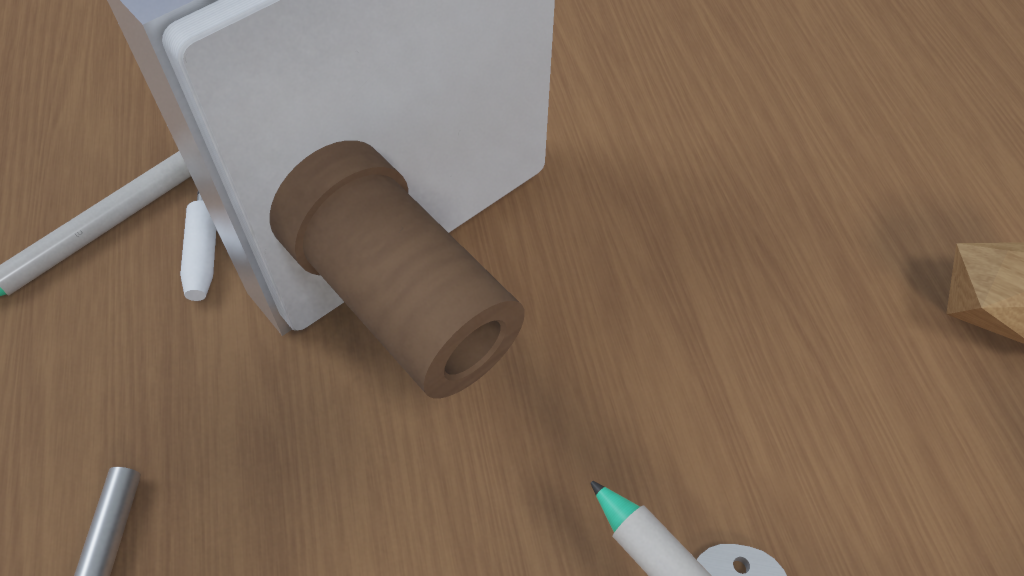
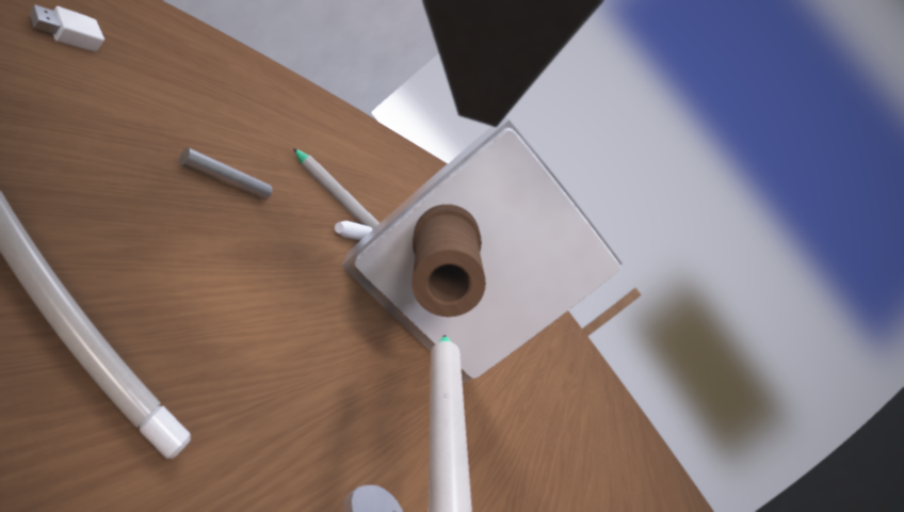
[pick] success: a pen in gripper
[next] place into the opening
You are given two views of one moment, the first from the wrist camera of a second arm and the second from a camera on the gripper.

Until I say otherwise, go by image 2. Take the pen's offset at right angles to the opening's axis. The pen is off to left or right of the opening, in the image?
Left
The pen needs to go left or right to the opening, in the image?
Right
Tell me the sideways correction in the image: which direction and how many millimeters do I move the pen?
Right, 2 mm
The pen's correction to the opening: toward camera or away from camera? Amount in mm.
Toward camera, 1 mm.
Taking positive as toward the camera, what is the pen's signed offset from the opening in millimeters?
-1 mm
